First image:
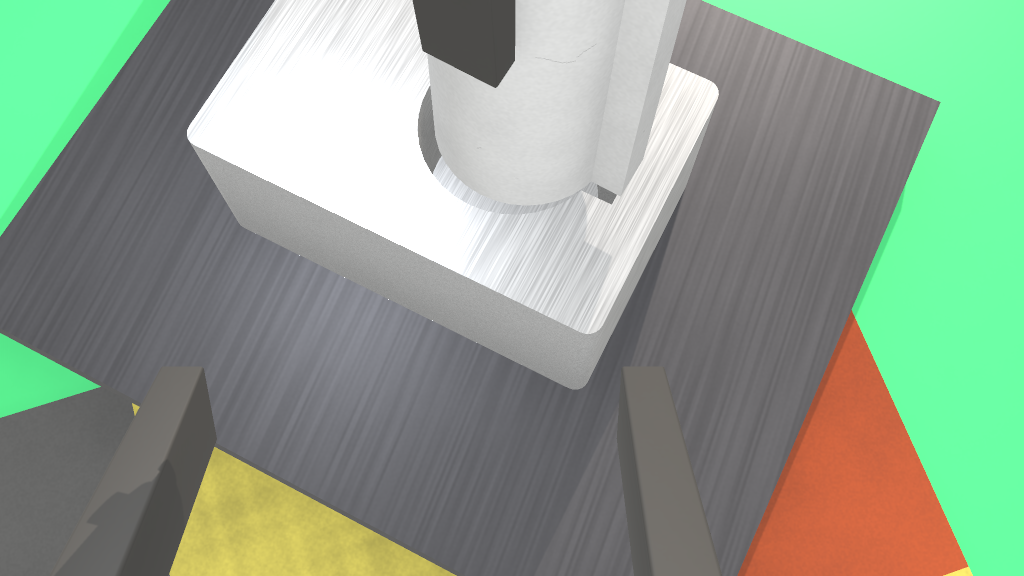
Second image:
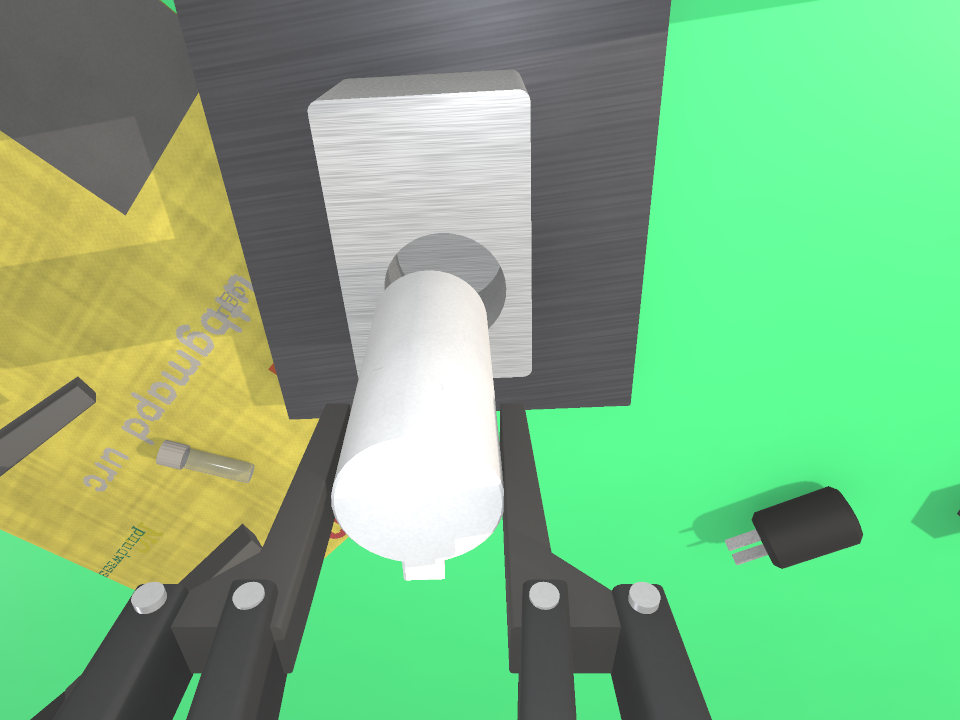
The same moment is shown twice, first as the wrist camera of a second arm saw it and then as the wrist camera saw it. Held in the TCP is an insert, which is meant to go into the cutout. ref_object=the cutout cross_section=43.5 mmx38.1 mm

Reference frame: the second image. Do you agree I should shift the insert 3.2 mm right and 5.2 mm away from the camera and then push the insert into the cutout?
Not yet. That move goes the wrong way. Swing the insert's rear end 2 deg left, pivoting on its tip. Twist it 3 deg counterclockwise, as seen from its rear end. Shift the insert 3.2 mm right and 5.2 mm toward the camera. Then push it straight in.
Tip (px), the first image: (525, 124)
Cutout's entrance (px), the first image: (514, 125)
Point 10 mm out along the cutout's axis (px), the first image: (514, 100)
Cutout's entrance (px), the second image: (445, 291)
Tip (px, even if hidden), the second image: (431, 321)
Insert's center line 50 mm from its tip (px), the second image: (424, 424)
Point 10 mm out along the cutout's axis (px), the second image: (443, 305)
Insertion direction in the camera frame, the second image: [0.00, -0.53, 0.85]
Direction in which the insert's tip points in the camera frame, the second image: [-0.04, -0.53, 0.85]
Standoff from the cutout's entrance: 11.2 mm
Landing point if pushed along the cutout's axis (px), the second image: (433, 304)
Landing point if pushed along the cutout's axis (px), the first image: (524, 151)
